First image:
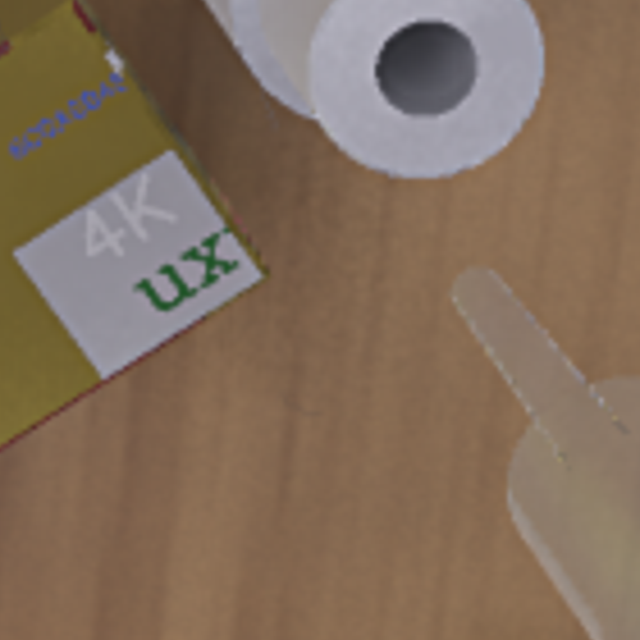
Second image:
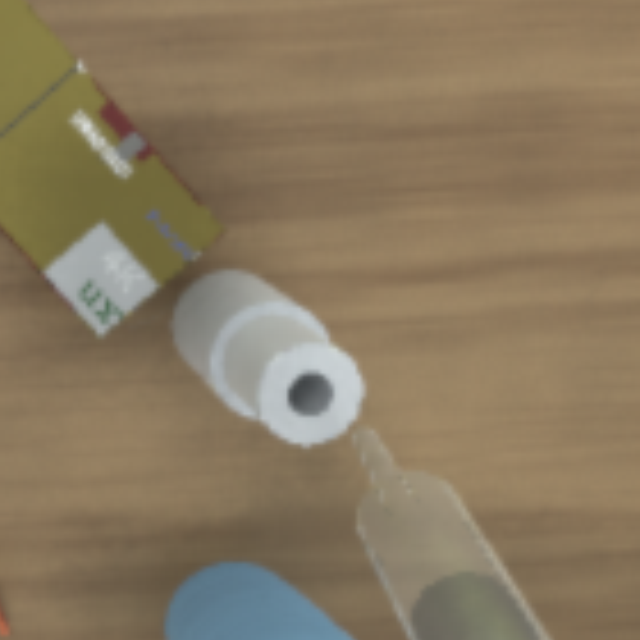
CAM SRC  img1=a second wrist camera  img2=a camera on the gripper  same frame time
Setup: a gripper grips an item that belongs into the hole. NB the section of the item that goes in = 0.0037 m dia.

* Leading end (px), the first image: [475, 289]
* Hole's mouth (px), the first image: [426, 68]
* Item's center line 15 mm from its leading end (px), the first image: [566, 409]
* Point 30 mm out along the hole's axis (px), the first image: [536, 198]
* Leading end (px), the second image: [364, 438]
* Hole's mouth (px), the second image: [310, 394]
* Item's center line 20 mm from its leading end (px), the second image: [403, 508]
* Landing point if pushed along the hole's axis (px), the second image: [282, 368]
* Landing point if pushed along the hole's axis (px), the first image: [356, 124]
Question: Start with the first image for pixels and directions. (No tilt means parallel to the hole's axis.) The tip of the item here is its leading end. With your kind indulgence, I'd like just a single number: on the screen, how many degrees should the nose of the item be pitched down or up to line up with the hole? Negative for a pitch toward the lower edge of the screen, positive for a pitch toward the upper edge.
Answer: -7°
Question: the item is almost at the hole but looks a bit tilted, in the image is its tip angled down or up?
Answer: its tip is angled up.
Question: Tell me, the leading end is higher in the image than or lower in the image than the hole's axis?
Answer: Lower
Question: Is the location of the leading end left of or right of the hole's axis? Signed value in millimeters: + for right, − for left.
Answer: -4.5
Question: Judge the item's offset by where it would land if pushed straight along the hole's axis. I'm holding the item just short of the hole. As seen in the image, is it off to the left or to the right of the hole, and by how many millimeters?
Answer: To the left, 4.5 mm
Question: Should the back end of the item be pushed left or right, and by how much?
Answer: Left, 6°
